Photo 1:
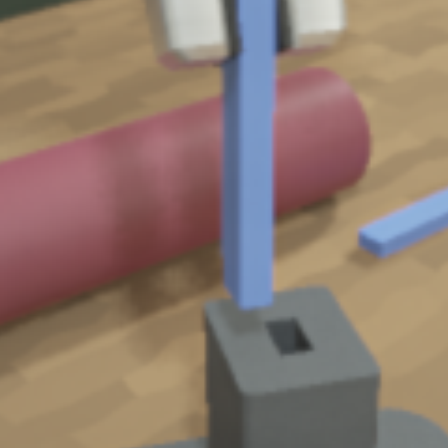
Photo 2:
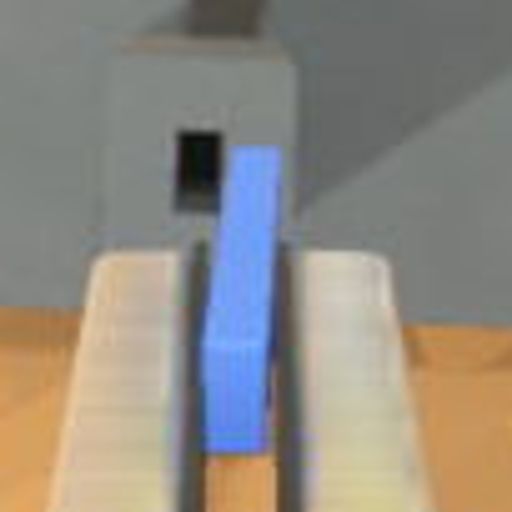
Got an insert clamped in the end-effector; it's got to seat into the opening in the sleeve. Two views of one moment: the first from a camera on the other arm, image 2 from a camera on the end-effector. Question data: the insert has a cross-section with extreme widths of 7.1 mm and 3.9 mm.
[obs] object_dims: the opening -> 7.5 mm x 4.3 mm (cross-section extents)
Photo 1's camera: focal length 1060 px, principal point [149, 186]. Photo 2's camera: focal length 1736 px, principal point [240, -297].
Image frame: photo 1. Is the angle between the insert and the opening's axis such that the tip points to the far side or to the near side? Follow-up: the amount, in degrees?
Near side, 8°

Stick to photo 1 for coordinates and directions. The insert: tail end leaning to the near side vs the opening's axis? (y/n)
No

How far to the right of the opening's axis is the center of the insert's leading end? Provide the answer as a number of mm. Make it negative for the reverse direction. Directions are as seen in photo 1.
-5.0

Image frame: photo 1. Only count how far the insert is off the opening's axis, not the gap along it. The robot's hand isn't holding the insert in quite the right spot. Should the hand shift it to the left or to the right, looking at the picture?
It should shift it to the right.

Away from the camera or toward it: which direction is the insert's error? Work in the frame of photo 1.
Toward the camera.

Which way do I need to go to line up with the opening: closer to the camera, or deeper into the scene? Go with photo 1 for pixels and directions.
Deeper into the scene.

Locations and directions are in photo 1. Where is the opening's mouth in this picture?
[287, 335]

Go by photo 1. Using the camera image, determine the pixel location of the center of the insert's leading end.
[247, 296]

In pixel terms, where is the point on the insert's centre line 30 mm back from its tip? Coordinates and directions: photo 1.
[246, 55]

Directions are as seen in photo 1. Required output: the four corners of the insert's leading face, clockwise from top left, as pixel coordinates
[223, 287], [253, 283], [272, 306], [241, 310]

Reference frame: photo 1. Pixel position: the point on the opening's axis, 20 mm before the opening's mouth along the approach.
[290, 195]

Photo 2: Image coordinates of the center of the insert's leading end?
[257, 187]

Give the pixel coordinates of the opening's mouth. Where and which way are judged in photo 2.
[198, 172]

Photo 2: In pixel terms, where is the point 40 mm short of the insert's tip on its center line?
[238, 366]

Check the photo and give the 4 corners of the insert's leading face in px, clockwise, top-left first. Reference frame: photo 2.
[234, 146], [279, 146], [279, 227], [235, 227]

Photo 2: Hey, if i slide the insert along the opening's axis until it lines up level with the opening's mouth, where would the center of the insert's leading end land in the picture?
[255, 176]

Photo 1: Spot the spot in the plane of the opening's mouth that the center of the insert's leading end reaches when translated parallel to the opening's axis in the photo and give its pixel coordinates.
[247, 341]

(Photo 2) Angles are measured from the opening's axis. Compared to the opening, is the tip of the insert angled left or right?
Right.
